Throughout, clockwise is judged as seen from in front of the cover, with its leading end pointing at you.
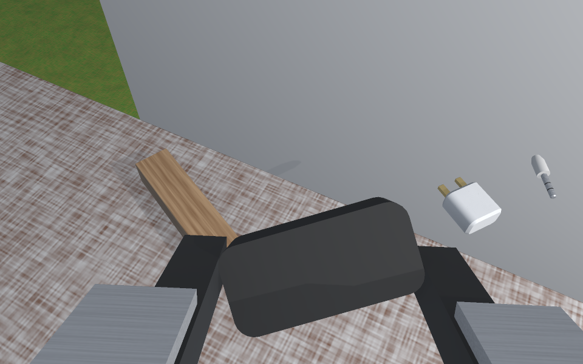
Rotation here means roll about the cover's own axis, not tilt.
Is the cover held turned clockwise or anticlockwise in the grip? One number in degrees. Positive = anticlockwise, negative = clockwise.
-19
